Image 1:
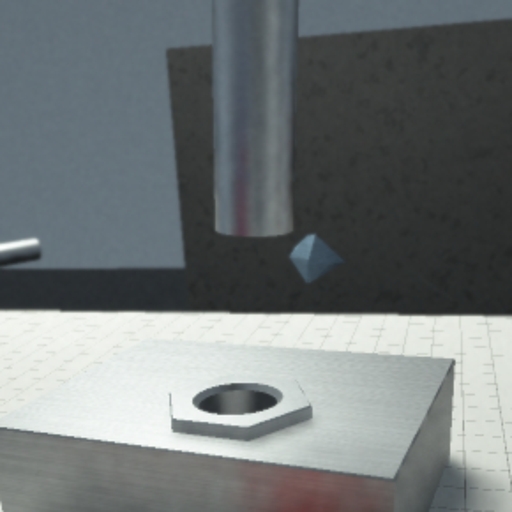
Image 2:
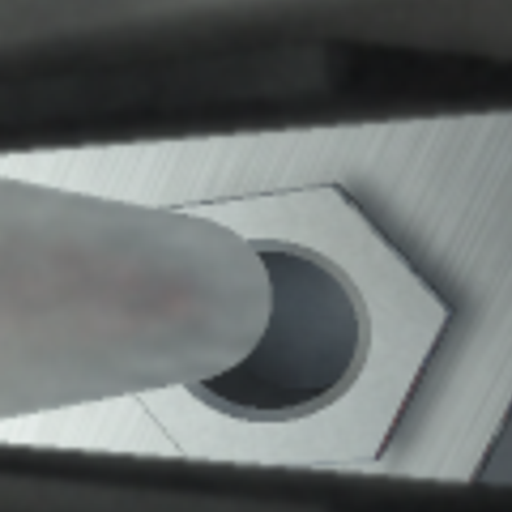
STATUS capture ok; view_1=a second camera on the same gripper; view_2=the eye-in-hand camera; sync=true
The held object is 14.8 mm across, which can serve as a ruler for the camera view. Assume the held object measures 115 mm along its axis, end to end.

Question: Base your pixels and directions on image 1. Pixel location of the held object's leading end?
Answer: [254, 229]

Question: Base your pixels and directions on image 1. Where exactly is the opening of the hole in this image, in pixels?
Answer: [237, 398]

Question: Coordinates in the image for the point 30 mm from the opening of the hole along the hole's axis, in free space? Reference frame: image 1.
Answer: [228, 250]

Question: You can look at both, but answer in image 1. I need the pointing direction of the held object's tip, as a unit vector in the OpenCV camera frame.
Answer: [0.00, 0.91, 0.41]

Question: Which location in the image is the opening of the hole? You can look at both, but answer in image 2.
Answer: [262, 331]

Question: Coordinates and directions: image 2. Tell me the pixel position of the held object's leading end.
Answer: [174, 298]

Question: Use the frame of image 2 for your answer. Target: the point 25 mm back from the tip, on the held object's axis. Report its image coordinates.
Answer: [111, 298]

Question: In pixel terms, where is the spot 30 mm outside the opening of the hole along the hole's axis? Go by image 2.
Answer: [199, 354]

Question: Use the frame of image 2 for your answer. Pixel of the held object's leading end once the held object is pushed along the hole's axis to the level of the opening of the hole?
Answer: [248, 280]

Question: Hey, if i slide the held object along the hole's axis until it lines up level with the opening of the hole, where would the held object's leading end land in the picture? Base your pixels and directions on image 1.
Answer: [262, 394]

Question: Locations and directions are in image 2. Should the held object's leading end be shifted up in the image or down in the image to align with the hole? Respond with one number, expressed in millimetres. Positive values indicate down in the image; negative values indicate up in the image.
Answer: 5

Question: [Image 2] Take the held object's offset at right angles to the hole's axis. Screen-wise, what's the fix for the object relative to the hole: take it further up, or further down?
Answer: Take it further down on the screen.

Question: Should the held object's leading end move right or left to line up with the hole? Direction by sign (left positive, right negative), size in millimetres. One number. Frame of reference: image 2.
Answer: -1

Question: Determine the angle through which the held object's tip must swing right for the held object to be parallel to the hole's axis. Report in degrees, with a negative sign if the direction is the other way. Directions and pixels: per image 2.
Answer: 2

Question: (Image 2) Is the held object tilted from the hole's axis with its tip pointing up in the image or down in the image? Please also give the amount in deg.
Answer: down, 3 deg

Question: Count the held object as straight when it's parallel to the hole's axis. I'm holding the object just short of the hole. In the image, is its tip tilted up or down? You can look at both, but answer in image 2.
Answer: Down

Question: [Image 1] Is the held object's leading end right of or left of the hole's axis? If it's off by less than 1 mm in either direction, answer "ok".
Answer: right

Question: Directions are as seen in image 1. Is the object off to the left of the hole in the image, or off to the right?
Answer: It's off to the right.
